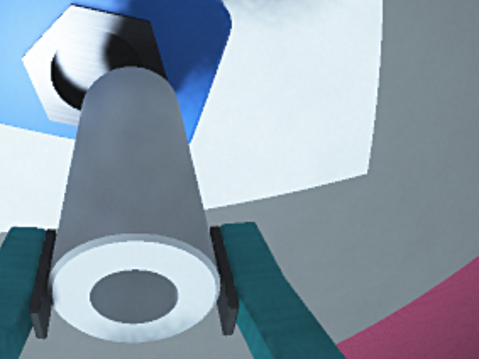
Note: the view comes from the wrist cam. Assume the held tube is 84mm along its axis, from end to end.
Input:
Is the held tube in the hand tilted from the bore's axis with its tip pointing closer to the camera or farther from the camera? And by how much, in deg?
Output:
6.0 degrees farther
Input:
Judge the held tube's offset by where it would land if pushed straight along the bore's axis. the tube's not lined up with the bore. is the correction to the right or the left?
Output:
to the left
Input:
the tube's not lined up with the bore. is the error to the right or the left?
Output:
to the right
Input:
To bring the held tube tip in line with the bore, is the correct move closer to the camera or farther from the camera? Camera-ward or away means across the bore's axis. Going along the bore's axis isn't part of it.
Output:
closer
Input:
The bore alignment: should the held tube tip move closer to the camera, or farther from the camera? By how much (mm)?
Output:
7.0 mm closer
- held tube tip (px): (130, 112)
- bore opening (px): (96, 74)
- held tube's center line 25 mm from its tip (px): (131, 148)
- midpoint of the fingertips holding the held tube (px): (133, 243)
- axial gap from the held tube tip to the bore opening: 14.0 mm
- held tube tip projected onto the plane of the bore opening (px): (130, 92)
